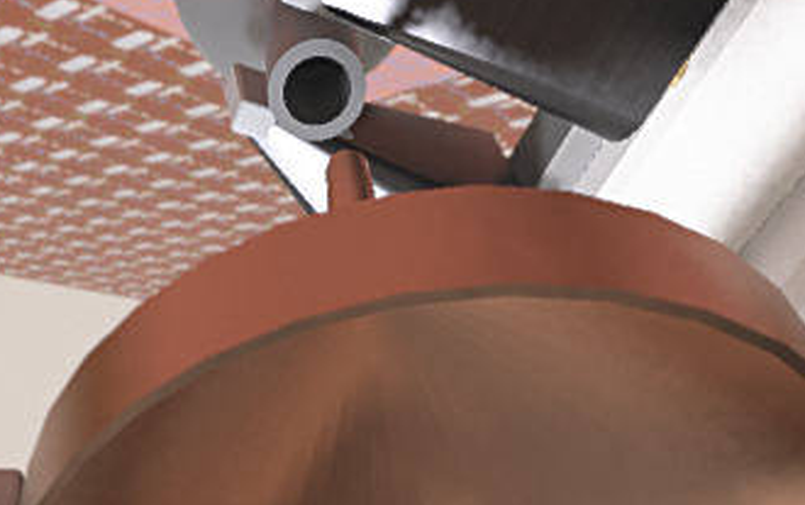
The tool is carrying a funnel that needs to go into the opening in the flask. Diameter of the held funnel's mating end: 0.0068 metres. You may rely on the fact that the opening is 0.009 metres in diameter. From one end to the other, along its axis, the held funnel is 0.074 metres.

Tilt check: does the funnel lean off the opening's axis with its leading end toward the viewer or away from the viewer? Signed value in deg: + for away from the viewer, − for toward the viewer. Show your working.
If it were straight, the funnel would be seen about 28° from end-on
It's seen about 28° from end-on
Its back end leans 28 - 28 = 0°
Final answer: 0
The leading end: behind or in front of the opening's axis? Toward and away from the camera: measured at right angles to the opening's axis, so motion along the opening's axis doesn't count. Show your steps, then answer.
Leading end at (346, 171), opening at (317, 91)
Gap along the axis ≈ 17.3 mm
Pushed straight in, it lands at (335, 107)
Its miss has a component of 20.3 px away from the viewer
Scale that way ≈ 7.62 px/mm
Offset = 20.3 / 7.62 = 2.7 mm
Final answer: Behind
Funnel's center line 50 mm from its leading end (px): (392, 443)
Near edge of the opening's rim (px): (311, 56)
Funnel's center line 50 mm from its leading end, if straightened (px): (392, 443)
